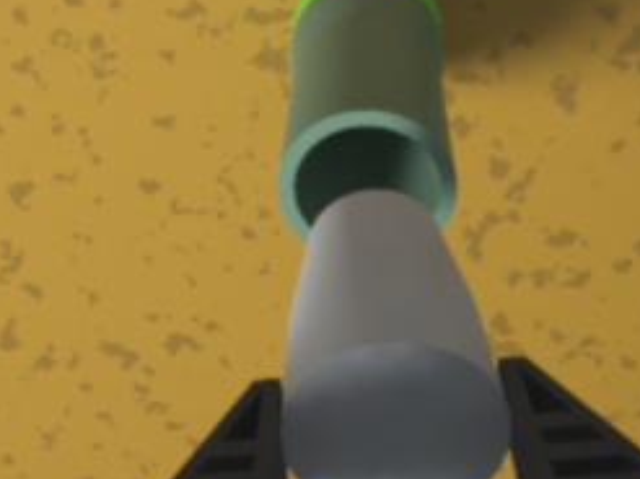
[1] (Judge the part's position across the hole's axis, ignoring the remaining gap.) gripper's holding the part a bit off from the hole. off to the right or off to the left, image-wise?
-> to the right
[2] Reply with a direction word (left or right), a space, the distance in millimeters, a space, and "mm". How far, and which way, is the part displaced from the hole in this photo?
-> right 1 mm
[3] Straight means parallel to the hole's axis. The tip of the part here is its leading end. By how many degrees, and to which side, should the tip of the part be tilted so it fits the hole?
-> 3° to the right
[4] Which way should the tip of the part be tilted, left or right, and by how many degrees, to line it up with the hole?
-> Right, 3 degrees
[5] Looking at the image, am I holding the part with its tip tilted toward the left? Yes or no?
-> Yes
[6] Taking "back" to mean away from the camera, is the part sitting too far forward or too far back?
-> too far forward
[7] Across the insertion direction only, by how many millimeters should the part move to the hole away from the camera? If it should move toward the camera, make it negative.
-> +6 mm
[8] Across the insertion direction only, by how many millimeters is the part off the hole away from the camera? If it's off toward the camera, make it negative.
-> -6 mm
